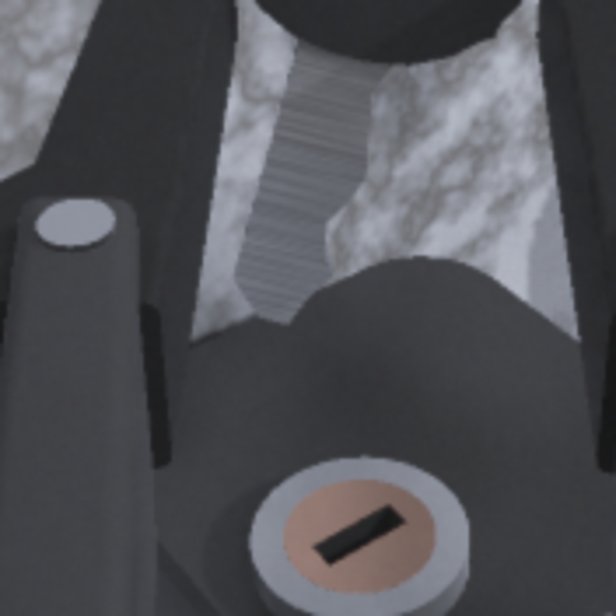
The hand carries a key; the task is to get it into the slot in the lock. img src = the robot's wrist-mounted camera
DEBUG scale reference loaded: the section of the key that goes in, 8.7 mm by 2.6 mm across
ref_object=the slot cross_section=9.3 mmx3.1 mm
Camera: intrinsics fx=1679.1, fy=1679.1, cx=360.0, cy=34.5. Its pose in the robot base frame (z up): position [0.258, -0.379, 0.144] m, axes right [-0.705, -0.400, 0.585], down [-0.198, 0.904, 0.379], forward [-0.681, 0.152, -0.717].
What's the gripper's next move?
Tilt the key's back end 17 deg to the left and 11 deg nearer to the camera, pivoting on its tip. Twist it 37 deg anticlockwise, as seen from its back end. Shift the key 6.8 mm to the right. Then slide it straight in.
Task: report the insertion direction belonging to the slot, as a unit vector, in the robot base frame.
[-0.52, 0.85, 0.00]
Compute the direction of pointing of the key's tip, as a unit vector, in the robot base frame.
[-0.19, 0.98, -0.01]
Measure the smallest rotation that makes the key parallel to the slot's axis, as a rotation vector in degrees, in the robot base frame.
[1, 0, 20]
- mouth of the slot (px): (359, 534)
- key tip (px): (273, 314)
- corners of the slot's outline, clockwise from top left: (310, 546), (388, 503), (408, 522), (329, 566)
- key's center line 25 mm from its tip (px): (347, 54)
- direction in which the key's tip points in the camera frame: [-0.26, 0.92, 0.29]
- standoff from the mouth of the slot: 26.9 mm
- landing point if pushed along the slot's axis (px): (288, 536)
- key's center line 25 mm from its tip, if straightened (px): (257, 69)
